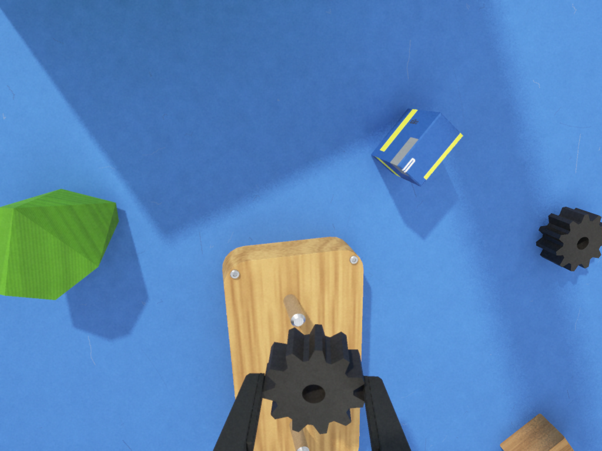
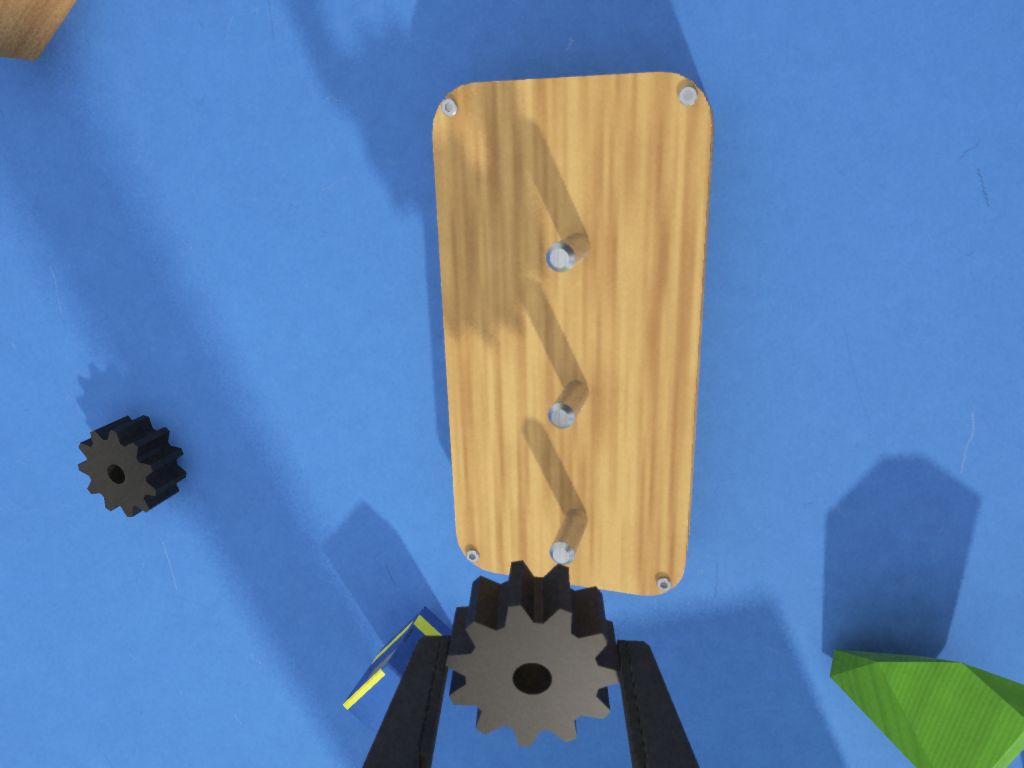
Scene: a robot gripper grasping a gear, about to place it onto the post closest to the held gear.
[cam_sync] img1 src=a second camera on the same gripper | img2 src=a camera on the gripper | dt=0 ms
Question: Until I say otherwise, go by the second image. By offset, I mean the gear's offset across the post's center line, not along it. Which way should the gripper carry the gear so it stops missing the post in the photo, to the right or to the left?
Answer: It should carry it to the left.

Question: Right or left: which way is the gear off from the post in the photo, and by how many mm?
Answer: Right, 0.6 mm

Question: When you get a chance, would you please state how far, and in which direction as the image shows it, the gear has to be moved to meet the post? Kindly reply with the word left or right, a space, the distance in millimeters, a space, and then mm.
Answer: left 0.6 mm

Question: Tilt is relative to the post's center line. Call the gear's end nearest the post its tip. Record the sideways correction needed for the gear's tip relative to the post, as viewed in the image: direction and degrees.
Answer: Right, 14°
